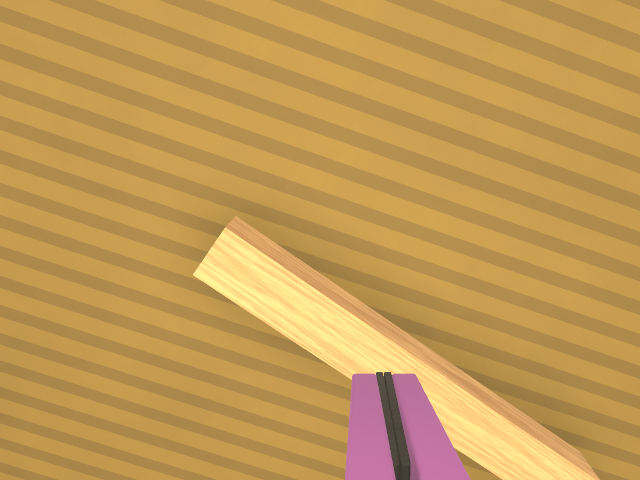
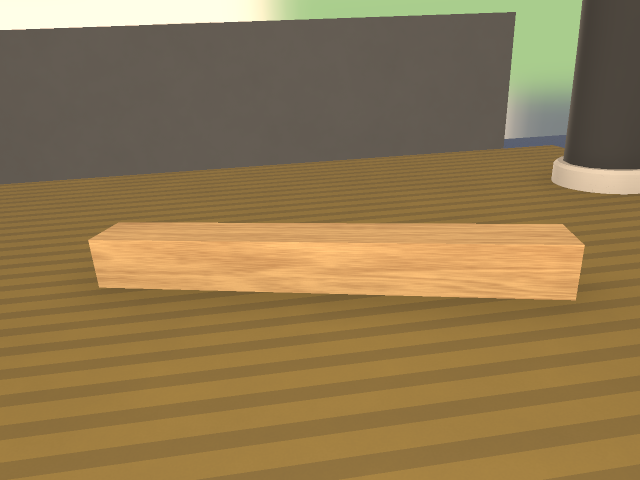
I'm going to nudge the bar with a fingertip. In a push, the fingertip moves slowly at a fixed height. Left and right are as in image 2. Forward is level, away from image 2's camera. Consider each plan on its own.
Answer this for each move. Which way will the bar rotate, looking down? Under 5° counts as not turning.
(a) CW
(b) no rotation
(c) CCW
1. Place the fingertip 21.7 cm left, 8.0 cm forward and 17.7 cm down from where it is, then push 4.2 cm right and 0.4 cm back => b
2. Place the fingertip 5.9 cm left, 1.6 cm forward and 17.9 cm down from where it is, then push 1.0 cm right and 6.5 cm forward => c
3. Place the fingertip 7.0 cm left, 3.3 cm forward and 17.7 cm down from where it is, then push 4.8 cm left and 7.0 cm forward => a
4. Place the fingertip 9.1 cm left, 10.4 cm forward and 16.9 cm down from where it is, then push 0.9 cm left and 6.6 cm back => c
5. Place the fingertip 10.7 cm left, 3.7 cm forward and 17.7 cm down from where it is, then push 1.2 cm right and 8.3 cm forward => a
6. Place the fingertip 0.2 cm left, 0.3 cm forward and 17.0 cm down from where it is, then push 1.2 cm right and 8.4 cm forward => c
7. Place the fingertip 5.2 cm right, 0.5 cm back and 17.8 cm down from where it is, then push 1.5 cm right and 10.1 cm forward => c
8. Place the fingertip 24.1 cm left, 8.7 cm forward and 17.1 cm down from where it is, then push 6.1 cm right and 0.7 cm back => b
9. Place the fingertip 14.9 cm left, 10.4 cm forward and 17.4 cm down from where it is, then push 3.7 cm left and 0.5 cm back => b
